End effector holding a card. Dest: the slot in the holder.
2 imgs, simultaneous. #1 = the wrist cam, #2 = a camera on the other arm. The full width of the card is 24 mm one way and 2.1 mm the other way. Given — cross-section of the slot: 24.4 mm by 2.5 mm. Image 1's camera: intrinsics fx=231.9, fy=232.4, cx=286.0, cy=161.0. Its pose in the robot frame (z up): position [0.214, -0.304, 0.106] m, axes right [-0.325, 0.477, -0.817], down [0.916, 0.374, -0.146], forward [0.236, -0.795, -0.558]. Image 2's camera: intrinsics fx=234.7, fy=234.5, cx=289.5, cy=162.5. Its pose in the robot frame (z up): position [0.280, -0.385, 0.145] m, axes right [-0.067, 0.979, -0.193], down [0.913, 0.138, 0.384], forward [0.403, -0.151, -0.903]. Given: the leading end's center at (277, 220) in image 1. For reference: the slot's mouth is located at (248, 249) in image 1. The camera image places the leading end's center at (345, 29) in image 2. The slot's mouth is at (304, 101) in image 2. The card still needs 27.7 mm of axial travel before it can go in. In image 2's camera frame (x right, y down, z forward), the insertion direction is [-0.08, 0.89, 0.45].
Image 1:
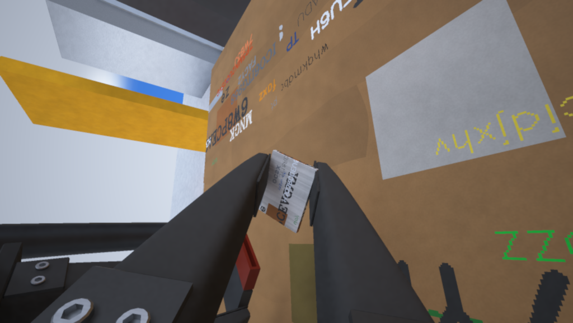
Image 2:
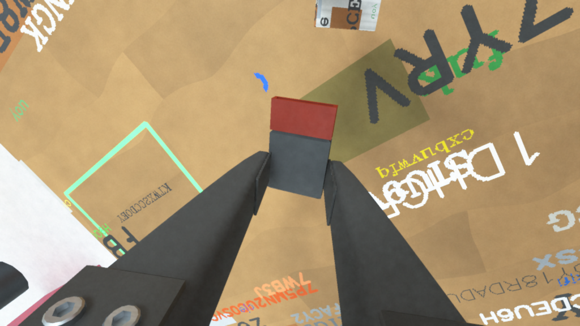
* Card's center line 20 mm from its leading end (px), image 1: (287, 183)
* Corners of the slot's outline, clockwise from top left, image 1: (241, 235), (245, 235), (256, 266), (252, 266)
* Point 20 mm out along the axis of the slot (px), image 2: (310, 48)
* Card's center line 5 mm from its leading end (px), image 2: (347, 13)
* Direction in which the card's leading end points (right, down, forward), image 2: [-0.06, 0.88, 0.47]
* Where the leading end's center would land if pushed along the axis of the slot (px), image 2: (332, 103)
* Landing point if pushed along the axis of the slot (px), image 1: (261, 264)

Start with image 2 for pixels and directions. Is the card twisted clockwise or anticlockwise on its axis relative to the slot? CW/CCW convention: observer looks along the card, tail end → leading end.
Anticlockwise

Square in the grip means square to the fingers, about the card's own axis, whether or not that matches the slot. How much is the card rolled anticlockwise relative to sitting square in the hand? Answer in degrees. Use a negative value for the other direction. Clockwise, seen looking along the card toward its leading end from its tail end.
-31

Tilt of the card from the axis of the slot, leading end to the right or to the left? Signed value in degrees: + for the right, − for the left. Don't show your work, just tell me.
1

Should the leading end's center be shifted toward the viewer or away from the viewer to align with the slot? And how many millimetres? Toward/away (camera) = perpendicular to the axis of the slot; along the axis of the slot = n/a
2.7 mm toward

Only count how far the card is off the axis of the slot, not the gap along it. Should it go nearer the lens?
Yes
